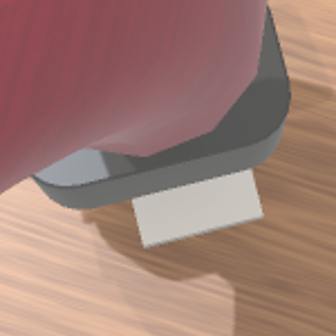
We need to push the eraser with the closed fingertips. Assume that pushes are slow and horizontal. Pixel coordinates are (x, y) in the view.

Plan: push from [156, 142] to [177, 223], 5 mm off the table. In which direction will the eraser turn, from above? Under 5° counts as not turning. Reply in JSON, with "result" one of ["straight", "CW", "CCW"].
{"result": "CCW"}

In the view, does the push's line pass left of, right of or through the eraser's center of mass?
Left of it

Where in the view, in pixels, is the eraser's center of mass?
[197, 208]
